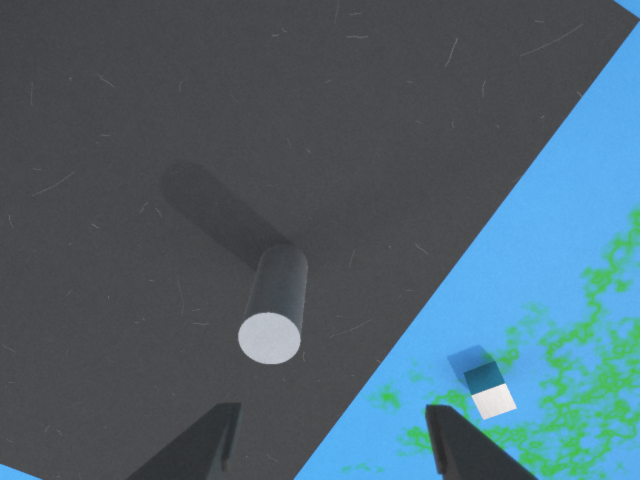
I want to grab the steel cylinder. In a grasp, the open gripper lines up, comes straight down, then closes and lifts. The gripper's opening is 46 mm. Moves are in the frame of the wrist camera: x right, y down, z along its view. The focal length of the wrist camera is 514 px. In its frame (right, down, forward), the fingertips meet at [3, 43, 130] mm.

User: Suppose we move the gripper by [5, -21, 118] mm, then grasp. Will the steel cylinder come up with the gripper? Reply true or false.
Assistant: false

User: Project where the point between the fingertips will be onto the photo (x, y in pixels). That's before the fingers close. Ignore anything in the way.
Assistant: [336, 285]

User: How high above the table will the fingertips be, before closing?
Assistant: 46 mm
